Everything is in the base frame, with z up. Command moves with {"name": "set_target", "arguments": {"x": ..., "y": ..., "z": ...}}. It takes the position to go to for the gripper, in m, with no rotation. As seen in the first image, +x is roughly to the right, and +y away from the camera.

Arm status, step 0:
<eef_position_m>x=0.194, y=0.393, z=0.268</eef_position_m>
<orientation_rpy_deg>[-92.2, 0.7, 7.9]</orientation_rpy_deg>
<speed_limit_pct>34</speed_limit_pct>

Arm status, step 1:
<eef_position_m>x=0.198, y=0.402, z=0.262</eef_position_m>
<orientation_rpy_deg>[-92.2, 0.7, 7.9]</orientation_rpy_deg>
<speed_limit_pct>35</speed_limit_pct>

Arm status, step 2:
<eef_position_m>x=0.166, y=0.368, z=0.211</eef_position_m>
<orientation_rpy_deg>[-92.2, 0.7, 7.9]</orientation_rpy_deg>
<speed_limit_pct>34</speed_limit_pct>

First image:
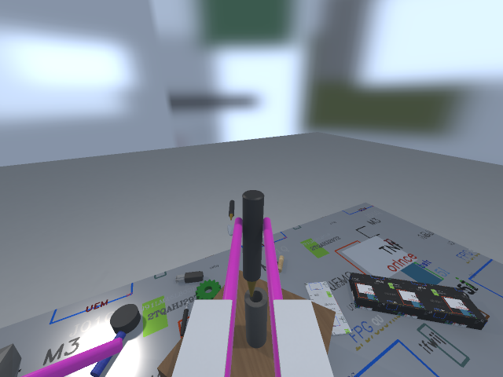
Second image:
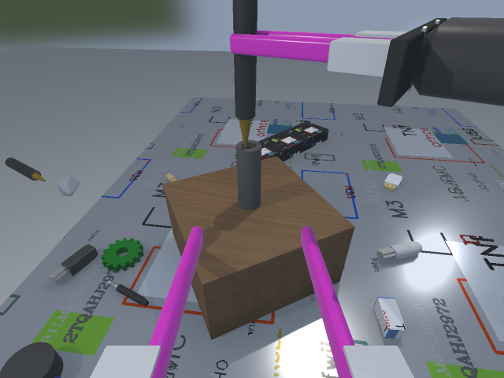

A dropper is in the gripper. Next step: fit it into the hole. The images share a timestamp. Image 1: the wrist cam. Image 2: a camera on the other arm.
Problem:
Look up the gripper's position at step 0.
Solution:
x=0.194, y=0.393, z=0.268
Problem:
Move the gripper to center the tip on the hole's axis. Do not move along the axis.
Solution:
{"name": "set_target", "arguments": {"x": 0.170, "y": 0.368, "z": 0.211}}
